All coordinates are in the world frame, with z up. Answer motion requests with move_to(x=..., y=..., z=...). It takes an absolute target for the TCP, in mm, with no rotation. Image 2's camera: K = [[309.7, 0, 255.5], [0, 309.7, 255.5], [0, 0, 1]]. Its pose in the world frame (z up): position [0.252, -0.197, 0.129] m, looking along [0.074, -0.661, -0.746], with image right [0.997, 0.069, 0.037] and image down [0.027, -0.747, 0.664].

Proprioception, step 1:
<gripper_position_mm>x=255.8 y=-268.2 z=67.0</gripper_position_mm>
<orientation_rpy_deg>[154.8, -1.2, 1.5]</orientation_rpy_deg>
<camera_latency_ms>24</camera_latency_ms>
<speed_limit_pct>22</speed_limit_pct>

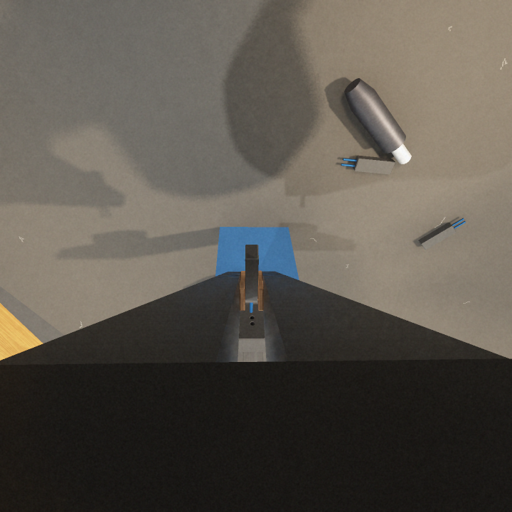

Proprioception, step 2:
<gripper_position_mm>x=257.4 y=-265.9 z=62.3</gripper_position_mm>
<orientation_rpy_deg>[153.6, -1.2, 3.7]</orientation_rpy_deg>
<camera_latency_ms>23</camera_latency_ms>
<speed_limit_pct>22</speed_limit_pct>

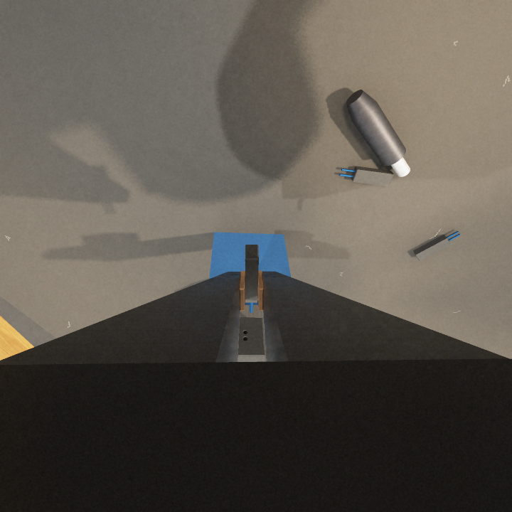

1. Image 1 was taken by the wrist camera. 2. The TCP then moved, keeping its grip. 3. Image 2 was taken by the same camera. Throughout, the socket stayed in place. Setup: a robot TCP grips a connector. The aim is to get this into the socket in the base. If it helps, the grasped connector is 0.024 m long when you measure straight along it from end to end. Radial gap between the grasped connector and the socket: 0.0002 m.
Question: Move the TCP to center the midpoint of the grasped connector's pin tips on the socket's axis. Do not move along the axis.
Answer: move_to(x=256.1, y=-265.9, z=64.3)
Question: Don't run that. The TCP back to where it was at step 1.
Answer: move_to(x=255.8, y=-268.2, z=67.0)
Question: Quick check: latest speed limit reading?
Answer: 22%
